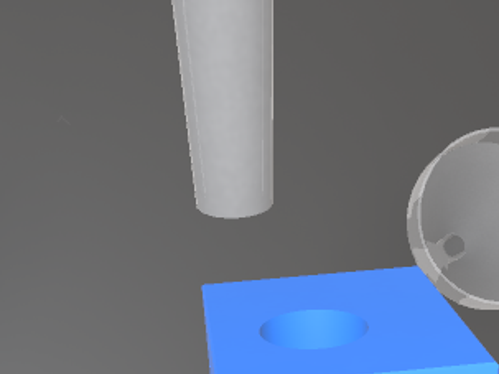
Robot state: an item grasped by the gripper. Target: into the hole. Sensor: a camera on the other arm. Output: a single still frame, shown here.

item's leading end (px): (234, 203)
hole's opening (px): (313, 328)
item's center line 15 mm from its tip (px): (224, 17)
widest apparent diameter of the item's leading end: 76 px
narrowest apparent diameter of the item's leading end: 27 px
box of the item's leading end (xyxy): [196, 190, 272, 218]
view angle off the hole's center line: 69.2°
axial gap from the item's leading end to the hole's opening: 11.6 mm
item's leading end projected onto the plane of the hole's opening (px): (244, 328)
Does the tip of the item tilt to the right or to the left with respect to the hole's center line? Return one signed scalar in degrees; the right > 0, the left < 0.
-1.3
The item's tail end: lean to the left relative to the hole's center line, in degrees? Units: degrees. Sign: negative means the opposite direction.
-1.3
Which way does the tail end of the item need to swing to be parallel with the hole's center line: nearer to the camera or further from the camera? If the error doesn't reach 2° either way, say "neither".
further
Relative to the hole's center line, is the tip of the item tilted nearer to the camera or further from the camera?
further
